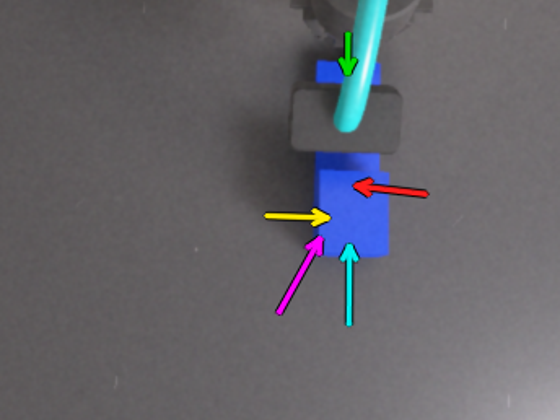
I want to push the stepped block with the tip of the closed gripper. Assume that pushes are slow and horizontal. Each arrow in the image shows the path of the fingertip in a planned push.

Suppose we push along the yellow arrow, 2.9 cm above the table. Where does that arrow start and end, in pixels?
From [266, 215] to [327, 217]

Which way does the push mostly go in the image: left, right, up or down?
right

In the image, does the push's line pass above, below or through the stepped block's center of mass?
Below it

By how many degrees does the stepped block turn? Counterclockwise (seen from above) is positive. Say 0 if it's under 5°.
16
